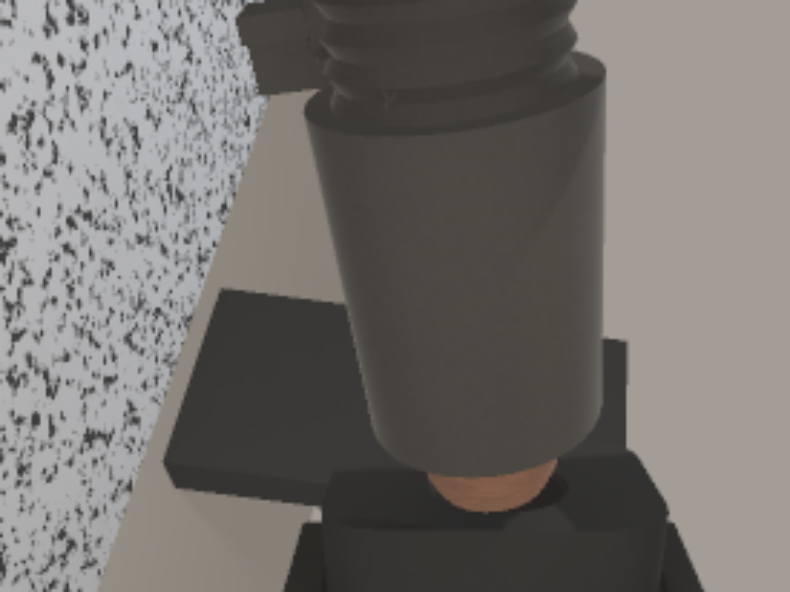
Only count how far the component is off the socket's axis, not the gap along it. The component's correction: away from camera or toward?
Away from the camera.
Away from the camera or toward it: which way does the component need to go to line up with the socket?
away
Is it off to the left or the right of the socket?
left
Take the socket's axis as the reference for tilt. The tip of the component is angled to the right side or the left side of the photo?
It is angled to the right side.
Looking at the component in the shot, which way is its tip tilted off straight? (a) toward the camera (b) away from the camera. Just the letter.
b
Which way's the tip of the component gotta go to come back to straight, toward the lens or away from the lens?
Toward
